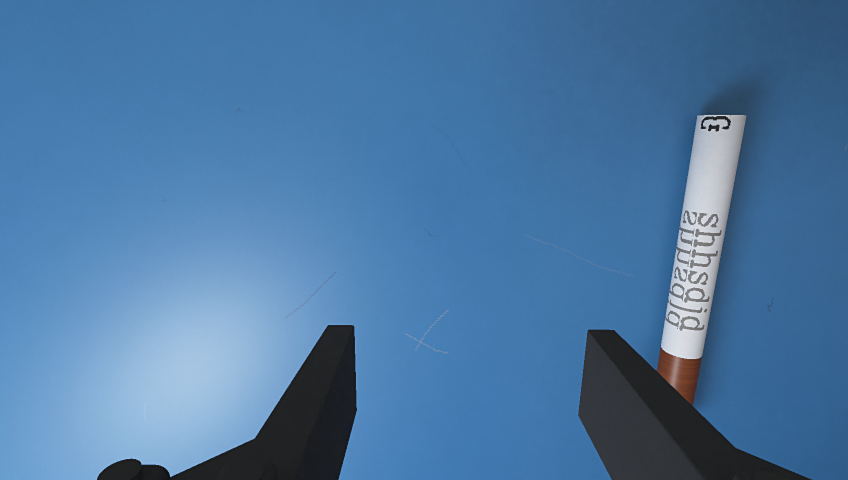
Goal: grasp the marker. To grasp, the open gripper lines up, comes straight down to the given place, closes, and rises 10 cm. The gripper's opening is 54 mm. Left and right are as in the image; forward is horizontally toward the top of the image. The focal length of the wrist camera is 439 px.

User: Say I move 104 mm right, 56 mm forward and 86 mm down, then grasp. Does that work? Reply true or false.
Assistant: true

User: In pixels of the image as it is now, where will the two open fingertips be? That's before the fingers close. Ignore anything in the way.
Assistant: (649, 128) and (787, 129)
